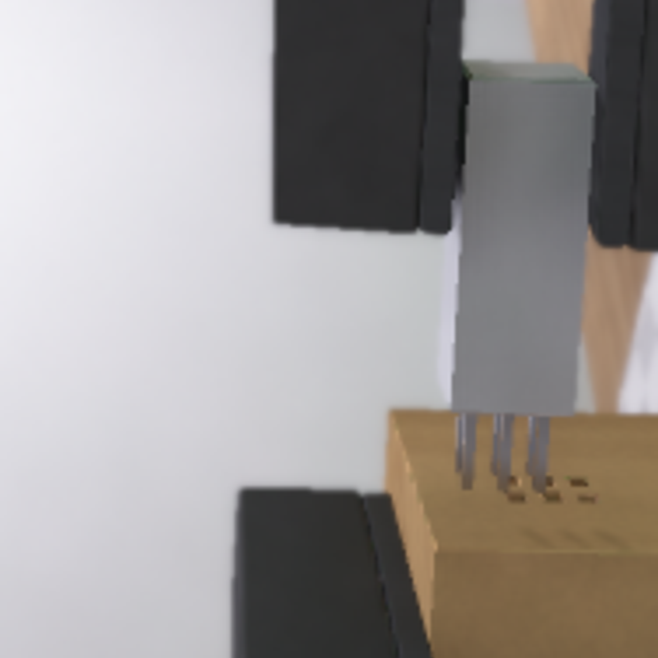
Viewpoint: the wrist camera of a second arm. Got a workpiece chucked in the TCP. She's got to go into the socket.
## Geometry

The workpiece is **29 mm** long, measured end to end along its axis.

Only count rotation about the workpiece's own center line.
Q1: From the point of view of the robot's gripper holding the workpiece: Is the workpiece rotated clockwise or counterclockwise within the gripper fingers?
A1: counterclockwise
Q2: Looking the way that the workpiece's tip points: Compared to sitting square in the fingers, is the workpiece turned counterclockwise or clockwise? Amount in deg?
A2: counterclockwise, 7°
